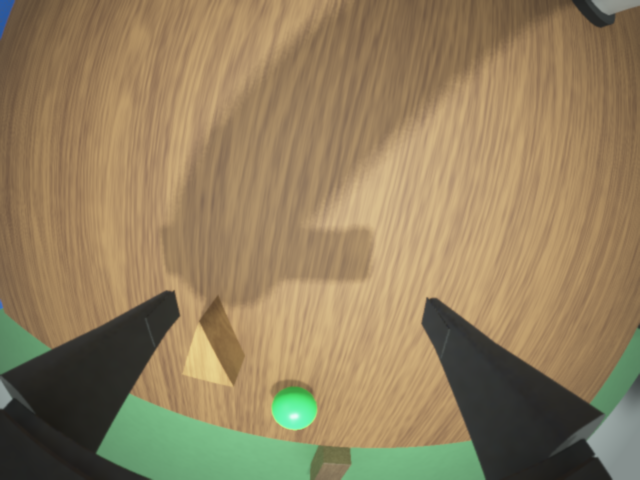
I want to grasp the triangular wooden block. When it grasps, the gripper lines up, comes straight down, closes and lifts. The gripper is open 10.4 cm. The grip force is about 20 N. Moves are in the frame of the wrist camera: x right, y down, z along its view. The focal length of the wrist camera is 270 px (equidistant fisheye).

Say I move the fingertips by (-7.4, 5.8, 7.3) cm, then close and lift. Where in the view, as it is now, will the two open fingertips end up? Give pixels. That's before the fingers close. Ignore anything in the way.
(152, 346) and (276, 363)

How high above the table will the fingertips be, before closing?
3.2 cm

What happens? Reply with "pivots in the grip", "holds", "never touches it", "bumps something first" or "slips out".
holds

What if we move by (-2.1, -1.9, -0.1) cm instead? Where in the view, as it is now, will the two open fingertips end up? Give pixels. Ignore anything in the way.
(136, 258) and (374, 265)

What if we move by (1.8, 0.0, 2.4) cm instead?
(233, 294) and (438, 296)

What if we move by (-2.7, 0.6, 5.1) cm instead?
(181, 292) and (347, 300)

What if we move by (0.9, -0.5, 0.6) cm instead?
(199, 291) and (437, 295)
